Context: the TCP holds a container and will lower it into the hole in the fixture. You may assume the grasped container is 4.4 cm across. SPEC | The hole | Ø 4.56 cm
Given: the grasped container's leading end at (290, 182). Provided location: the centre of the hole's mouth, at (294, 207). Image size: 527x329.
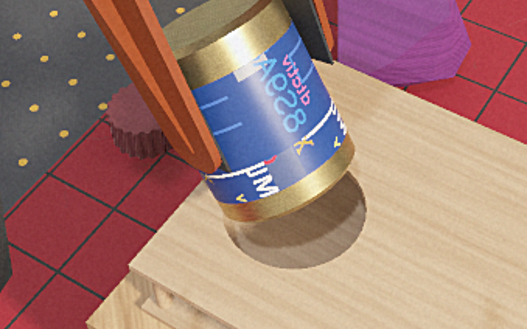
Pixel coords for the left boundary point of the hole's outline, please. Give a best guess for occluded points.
(222, 209)
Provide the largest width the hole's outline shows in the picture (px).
144 px
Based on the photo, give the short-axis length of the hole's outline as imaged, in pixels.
117 px
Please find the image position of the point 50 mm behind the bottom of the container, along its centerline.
(211, 37)
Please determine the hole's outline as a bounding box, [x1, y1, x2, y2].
[222, 151, 365, 268]
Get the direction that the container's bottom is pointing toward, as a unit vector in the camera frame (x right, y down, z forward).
[0.44, 0.81, 0.38]
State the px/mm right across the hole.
3.2
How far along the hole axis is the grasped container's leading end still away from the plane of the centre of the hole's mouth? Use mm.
16.9 mm
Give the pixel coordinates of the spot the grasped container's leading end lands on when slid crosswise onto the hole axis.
(293, 174)
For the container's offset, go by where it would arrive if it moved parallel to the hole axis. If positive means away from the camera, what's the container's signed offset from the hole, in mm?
-2.7 mm
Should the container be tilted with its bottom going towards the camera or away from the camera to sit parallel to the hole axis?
away
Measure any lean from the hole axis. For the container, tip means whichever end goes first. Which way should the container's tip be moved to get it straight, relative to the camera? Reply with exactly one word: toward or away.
away
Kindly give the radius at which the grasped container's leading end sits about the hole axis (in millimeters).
2.8 mm
